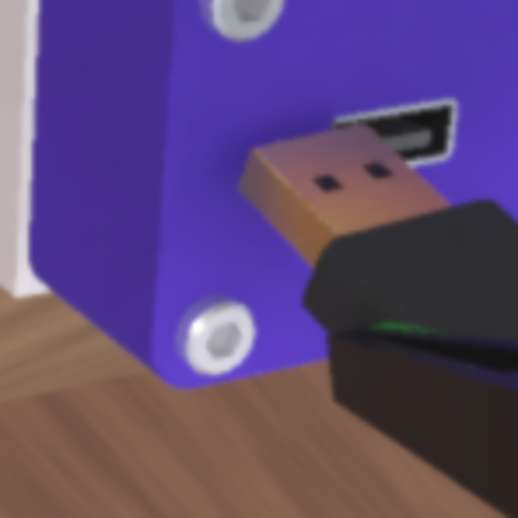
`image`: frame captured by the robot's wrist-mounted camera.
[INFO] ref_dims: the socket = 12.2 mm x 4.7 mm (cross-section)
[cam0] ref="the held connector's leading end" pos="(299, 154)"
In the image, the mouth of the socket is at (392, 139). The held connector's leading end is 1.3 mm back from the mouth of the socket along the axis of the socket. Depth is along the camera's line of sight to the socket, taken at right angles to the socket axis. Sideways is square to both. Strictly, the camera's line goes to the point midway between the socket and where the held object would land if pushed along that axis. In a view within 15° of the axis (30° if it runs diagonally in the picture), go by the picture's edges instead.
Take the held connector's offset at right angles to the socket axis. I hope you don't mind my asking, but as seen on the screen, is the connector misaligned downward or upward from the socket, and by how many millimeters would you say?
Downward, 4.7 mm

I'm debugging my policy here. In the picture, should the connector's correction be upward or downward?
Upward

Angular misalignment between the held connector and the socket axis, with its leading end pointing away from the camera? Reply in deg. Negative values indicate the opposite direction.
-14.4

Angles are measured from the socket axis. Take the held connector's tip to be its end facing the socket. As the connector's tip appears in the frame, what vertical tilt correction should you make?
Tip tilted down

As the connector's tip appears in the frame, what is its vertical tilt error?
Tip tilted up

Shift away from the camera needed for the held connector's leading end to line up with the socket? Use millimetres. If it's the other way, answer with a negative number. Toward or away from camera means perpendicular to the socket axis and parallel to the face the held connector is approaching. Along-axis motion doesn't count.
9.4

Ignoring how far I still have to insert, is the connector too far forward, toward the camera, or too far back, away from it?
It's too far forward.
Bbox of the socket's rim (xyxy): [330, 103, 452, 175]
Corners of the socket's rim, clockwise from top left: (335, 123), (452, 103), (446, 154), (330, 175)
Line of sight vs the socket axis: 45.3 deg
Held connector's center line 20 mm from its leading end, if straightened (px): (470, 247)
